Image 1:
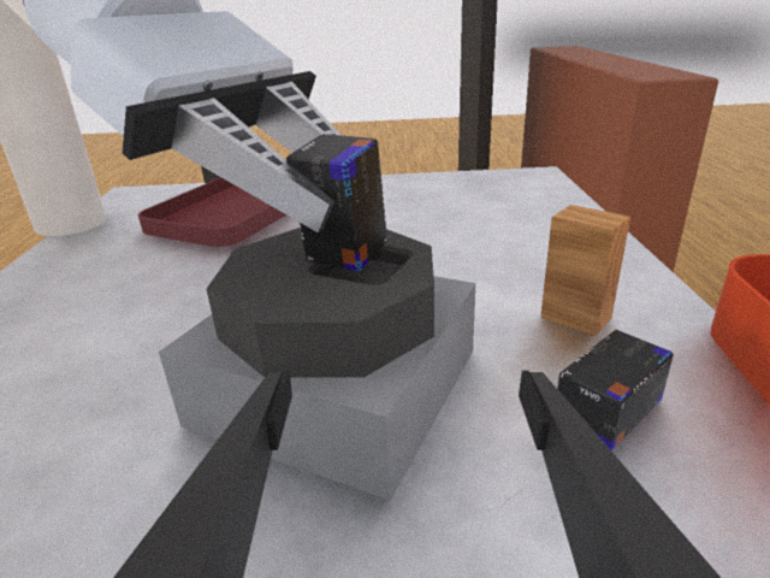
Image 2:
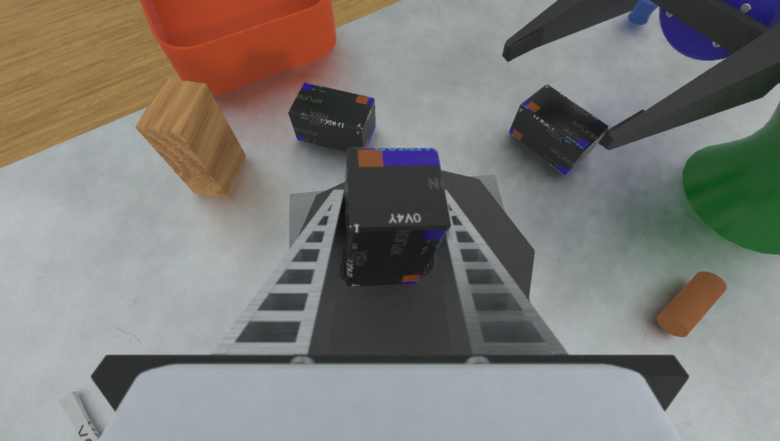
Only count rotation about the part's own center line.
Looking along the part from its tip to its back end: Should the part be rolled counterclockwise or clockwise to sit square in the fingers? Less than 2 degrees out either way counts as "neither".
counterclockwise

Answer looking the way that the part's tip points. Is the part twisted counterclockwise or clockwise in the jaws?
counterclockwise

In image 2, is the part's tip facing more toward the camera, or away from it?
away
